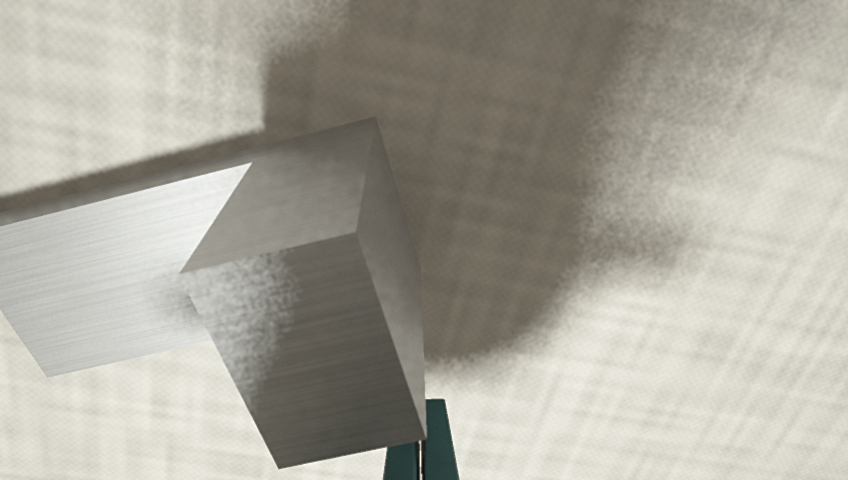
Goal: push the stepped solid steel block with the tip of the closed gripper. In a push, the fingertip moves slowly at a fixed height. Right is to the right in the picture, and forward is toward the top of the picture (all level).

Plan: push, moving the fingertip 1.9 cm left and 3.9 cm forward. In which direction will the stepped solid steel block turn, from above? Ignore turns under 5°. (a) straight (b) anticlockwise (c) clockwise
b

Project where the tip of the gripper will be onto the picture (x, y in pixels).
(326, 293)

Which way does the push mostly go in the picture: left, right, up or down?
up

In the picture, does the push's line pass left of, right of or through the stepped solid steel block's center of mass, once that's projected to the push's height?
Right of it

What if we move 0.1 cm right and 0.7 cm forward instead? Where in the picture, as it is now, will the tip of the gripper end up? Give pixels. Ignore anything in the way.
(422, 409)
